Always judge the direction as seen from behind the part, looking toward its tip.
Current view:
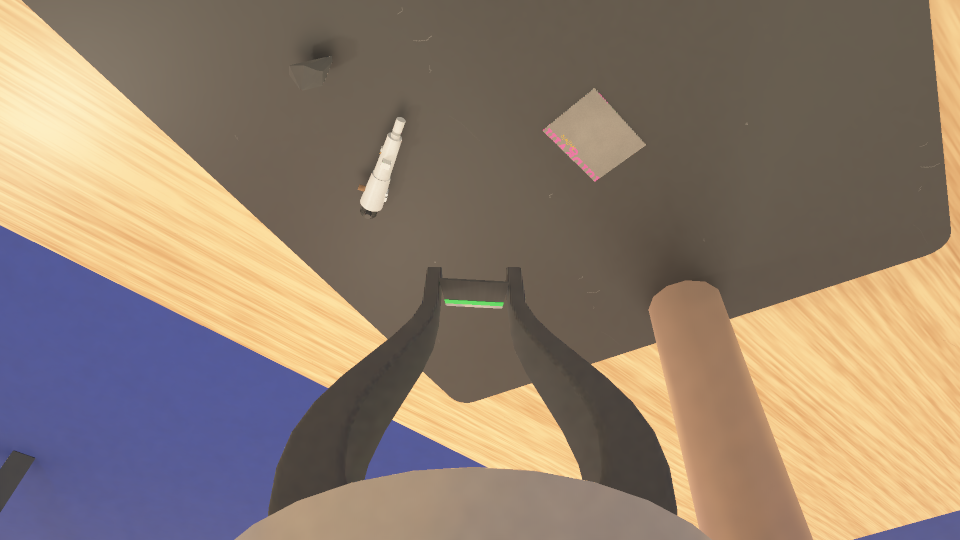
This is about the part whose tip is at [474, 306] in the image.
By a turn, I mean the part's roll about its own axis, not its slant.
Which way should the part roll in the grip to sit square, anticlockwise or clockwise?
anticlockwise
